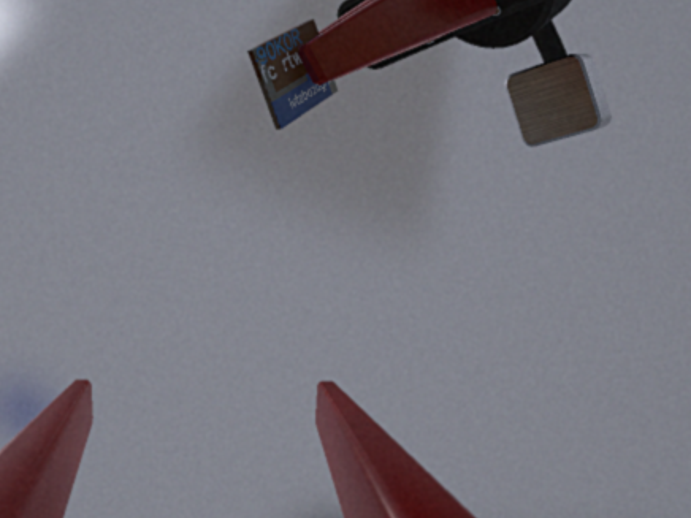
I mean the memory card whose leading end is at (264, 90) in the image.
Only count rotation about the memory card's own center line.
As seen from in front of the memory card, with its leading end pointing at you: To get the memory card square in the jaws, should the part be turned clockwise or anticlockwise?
anticlockwise
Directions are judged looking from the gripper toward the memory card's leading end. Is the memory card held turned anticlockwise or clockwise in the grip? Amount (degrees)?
anticlockwise, 13°
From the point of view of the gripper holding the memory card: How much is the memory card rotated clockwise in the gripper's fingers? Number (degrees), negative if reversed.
-13
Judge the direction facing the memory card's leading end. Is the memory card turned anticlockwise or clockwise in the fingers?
clockwise
